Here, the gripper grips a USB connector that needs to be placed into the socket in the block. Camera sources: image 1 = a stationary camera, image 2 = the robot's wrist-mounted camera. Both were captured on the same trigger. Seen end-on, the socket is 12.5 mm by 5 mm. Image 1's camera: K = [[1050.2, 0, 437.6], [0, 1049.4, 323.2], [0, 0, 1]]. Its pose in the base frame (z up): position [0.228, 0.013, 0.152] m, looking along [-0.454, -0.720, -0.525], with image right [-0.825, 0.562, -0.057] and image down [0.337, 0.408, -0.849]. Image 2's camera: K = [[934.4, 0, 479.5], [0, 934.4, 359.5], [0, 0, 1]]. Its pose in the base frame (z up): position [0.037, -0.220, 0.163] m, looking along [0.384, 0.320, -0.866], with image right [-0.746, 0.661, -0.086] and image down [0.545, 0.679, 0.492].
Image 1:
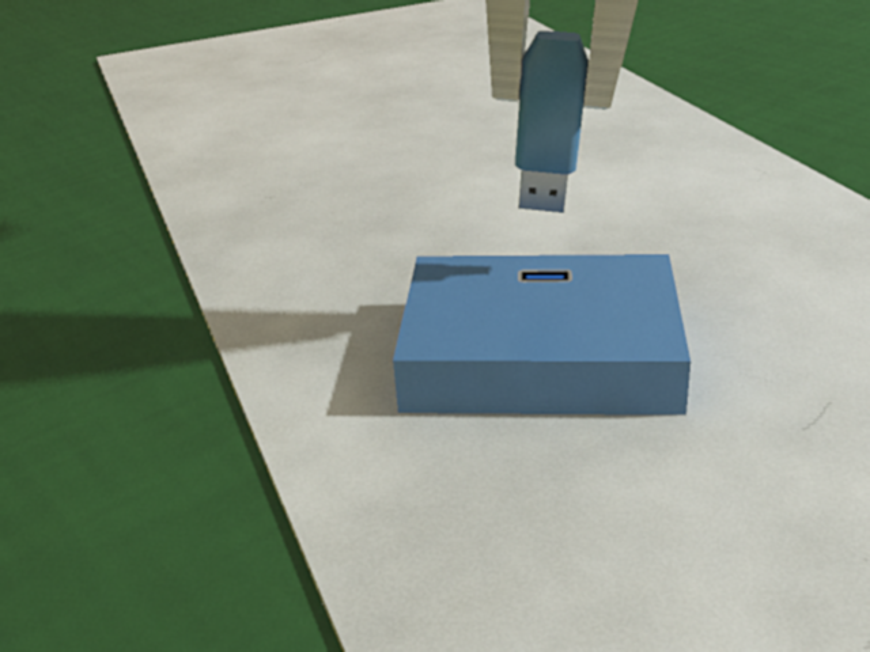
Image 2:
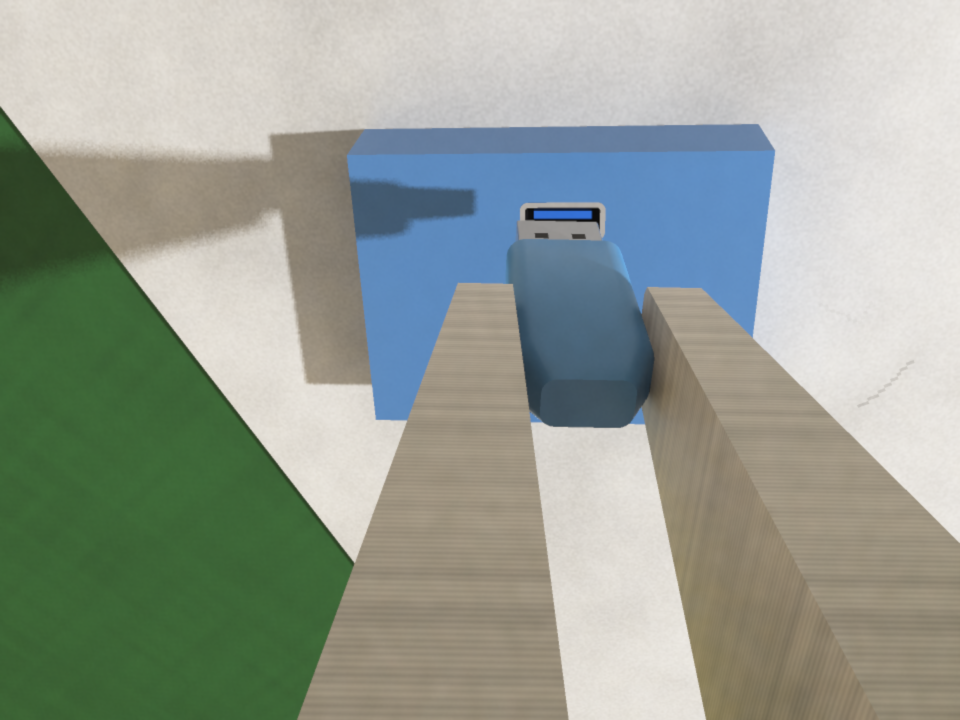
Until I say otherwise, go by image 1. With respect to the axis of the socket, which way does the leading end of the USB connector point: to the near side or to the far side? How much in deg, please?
far side, 2°
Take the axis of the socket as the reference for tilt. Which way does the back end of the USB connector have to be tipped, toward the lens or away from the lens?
Away from the lens
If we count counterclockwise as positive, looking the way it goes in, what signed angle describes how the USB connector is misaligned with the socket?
-4°
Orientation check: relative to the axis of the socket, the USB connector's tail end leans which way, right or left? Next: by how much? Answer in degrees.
right, 5°
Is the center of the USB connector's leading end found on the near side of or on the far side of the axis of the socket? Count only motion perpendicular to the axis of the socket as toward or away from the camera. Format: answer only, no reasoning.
far side
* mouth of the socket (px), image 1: (544, 276)
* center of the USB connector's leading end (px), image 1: (541, 207)
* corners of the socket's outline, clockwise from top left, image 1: (521, 271), (568, 271), (568, 280), (521, 280)
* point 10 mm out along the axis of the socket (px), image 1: (544, 242)
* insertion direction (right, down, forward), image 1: [0.06, 0.85, 0.53]
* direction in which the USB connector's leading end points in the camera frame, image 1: [-0.03, 0.83, 0.55]
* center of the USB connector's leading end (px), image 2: (556, 234)
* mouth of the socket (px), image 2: (562, 221)
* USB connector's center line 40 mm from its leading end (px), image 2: (583, 377)
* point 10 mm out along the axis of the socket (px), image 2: (561, 244)
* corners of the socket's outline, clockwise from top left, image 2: (525, 207), (600, 207), (599, 235), (525, 235)
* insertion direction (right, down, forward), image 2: [0.09, -0.49, 0.87]
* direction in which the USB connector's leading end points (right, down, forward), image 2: [-0.01, -0.51, 0.86]
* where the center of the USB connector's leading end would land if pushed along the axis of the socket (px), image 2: (557, 194)
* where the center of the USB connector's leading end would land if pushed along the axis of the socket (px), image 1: (541, 267)
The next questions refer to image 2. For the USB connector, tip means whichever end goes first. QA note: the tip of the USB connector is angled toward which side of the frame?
Left
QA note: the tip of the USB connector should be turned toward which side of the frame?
Right
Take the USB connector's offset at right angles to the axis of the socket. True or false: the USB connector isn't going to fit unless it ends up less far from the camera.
False
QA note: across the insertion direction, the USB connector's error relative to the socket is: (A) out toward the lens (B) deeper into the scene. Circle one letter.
A
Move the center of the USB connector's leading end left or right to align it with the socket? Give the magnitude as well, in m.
right, 0.0009 m
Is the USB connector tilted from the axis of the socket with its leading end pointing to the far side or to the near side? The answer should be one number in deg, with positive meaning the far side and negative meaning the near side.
-1
